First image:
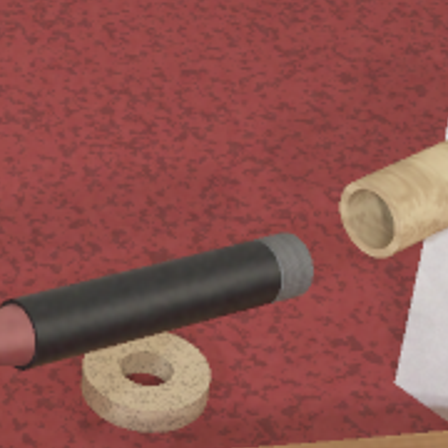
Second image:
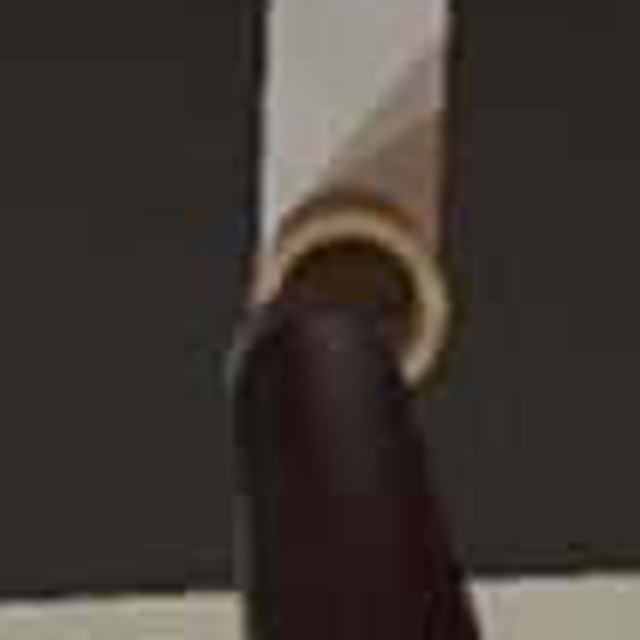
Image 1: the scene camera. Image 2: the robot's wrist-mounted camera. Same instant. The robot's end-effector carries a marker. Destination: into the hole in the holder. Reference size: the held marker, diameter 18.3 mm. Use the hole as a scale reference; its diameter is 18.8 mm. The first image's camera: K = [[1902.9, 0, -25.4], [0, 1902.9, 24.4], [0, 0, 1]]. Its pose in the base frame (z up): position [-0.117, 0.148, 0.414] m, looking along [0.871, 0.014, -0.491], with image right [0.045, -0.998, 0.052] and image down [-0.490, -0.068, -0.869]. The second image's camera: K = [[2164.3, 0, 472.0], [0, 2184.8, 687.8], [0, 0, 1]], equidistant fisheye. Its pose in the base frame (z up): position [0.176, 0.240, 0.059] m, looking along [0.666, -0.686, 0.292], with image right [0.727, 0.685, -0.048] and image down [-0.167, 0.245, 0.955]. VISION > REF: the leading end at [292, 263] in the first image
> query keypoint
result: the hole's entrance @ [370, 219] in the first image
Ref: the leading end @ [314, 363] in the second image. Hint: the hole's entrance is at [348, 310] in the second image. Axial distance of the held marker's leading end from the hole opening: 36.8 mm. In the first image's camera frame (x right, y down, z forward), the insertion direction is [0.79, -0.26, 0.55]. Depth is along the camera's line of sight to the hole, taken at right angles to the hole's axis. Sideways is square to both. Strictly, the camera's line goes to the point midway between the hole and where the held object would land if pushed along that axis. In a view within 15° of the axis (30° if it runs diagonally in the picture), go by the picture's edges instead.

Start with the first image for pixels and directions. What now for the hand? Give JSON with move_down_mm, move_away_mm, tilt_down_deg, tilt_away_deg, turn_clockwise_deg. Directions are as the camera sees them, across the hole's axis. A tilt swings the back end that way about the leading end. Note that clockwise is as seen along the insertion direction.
{"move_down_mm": -2.1, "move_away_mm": 3.3, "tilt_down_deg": 8, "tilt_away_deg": 3, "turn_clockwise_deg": 0}
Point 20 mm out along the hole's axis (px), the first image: [323, 241]
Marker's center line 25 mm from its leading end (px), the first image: [227, 280]
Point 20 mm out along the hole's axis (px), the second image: [349, 332]
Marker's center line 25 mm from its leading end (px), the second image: [326, 437]
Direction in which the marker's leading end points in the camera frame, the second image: [-0.12, -0.42, 0.90]
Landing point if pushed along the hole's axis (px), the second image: [318, 318]
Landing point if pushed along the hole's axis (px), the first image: [380, 222]
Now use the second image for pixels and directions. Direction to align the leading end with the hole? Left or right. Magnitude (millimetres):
Right, 3.8 mm
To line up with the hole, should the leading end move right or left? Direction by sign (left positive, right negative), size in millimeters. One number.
-3.8
